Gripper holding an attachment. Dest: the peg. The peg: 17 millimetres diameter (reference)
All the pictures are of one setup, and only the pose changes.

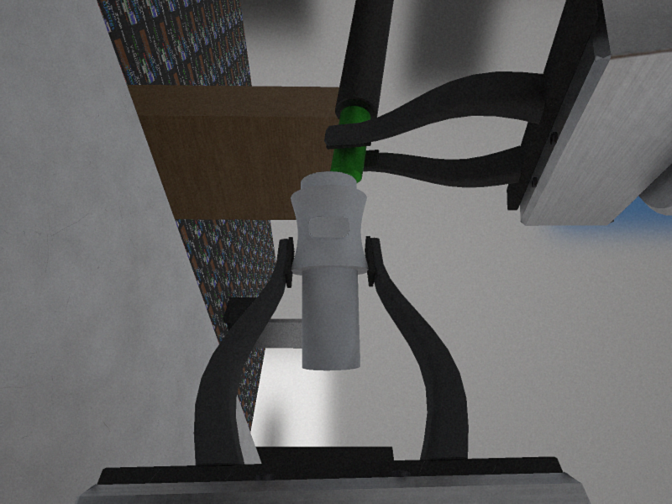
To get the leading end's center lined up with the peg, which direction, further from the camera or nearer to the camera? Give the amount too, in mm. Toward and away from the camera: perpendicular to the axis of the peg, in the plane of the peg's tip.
8.6 mm further

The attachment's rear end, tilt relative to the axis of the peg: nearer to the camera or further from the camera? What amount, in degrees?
5.8° further
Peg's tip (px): (345, 179)

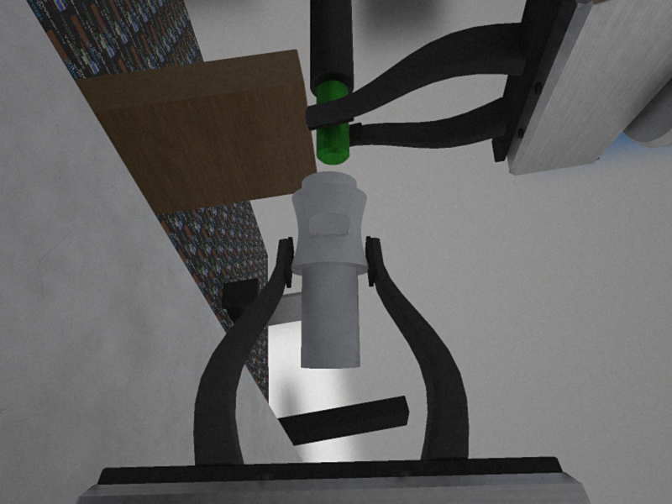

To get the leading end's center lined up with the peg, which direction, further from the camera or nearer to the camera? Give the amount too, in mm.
3.3 mm further

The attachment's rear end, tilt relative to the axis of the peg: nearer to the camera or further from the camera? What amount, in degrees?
2.3° nearer
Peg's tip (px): (333, 159)

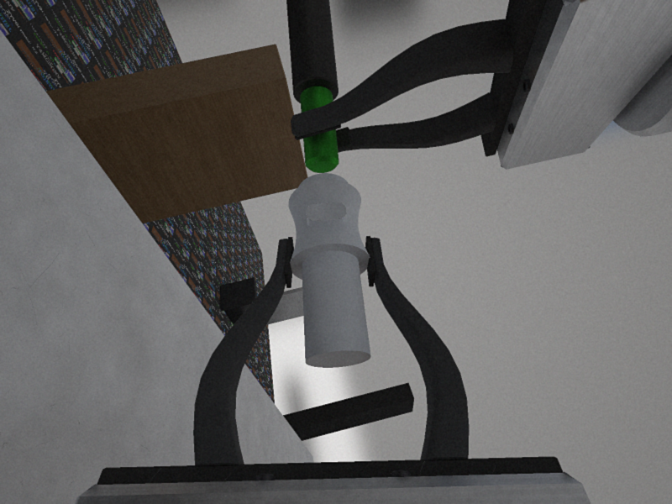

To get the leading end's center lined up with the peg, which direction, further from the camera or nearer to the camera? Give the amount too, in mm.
7.0 mm nearer

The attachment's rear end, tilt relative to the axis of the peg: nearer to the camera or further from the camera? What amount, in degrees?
19.3° nearer
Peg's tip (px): (322, 167)

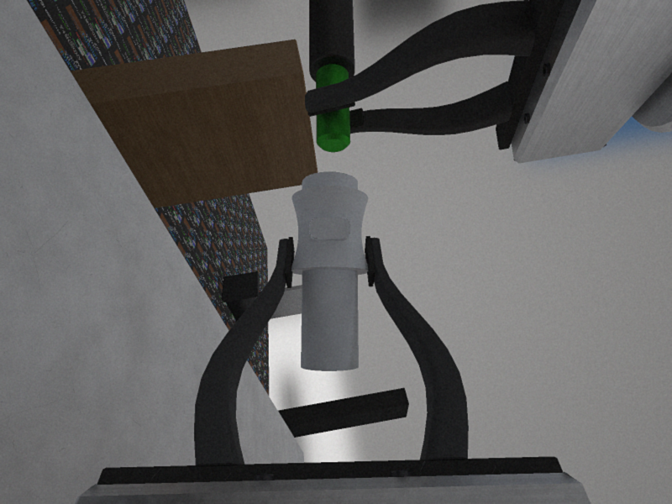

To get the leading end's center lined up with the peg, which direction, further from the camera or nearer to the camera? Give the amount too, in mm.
0.4 mm further

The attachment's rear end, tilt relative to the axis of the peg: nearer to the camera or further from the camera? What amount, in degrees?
1.4° further
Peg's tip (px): (333, 145)
